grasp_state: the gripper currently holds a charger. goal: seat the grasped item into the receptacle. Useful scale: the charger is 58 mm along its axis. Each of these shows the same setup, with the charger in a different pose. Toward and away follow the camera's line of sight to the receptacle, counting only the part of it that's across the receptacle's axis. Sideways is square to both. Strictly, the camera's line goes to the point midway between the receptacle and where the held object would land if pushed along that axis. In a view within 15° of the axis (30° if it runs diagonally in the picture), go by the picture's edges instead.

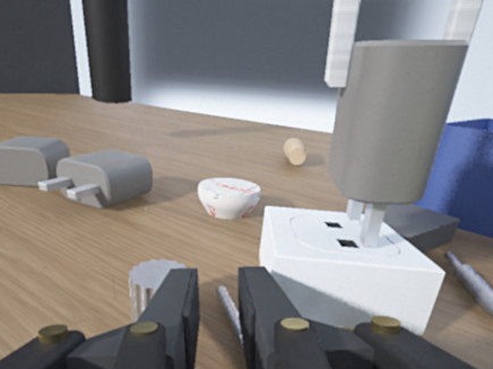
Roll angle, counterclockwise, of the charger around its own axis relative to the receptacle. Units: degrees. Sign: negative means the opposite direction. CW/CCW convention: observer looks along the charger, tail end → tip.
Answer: -1

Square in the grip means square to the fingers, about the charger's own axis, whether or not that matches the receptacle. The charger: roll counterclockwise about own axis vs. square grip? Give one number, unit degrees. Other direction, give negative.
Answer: 0

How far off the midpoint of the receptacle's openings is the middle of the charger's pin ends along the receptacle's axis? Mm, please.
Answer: 2 mm

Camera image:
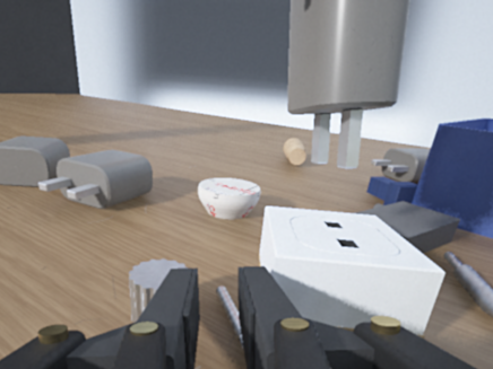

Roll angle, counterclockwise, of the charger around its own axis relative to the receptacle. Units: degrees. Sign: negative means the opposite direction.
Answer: 12

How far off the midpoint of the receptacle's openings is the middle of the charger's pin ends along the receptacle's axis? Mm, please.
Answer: 24 mm

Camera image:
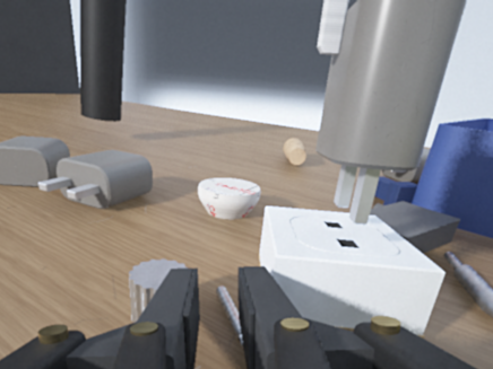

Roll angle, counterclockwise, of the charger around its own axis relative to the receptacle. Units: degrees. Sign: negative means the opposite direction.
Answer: 0

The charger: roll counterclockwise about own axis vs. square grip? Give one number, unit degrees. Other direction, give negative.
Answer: 0

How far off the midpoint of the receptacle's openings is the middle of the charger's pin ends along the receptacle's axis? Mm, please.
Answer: 9 mm

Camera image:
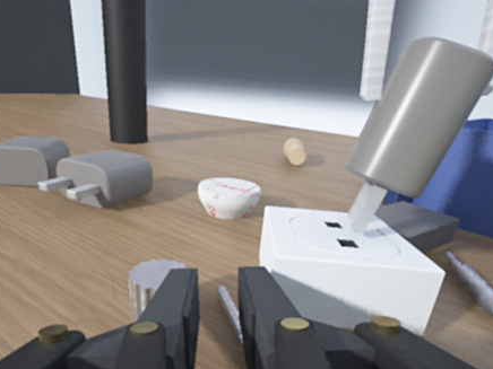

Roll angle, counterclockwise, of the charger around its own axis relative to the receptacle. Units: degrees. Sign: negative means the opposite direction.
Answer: -12

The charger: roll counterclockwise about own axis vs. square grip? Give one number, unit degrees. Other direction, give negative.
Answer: -12

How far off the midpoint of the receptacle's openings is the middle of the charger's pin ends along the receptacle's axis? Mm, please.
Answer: 2 mm

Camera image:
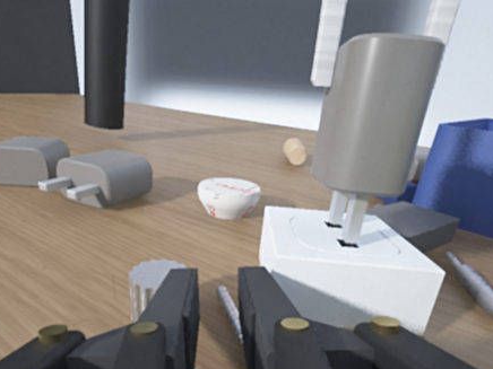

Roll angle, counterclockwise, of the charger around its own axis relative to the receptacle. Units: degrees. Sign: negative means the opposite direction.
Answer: 0

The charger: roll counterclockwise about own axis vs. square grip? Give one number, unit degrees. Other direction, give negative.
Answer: 0

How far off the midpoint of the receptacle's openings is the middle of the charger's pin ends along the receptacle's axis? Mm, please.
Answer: 1 mm

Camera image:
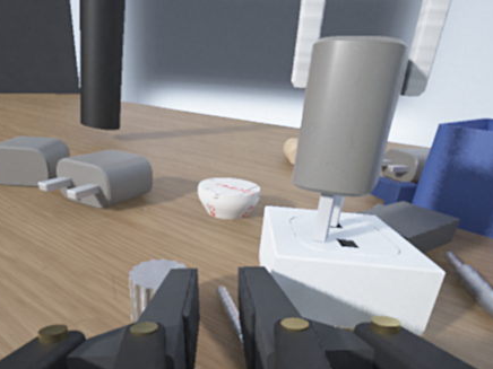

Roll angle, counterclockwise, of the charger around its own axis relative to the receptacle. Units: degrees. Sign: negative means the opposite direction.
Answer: -23

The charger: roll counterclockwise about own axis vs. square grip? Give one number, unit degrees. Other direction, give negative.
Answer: -23

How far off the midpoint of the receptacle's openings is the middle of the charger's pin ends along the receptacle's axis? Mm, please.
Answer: 0 mm

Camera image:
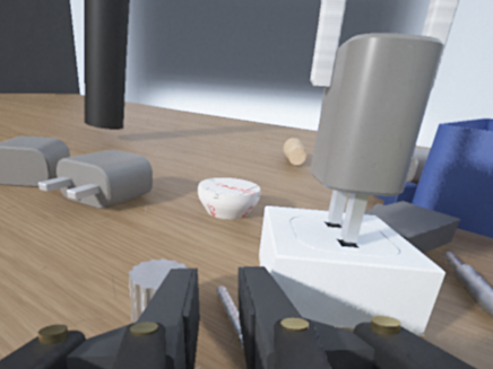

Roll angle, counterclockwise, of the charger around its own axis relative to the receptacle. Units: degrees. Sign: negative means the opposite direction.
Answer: 0

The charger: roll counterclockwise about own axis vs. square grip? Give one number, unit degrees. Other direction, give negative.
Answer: 0

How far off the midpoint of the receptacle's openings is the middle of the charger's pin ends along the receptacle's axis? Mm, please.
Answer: 1 mm

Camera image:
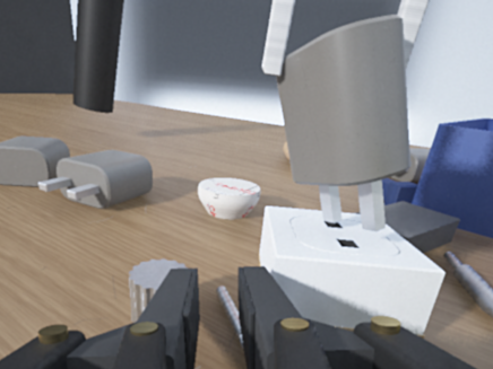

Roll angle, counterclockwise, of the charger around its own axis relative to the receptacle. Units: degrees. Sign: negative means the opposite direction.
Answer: 24

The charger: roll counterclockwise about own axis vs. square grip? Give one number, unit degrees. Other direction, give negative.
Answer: 24

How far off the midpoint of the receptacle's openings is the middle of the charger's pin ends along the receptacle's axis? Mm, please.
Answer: 4 mm
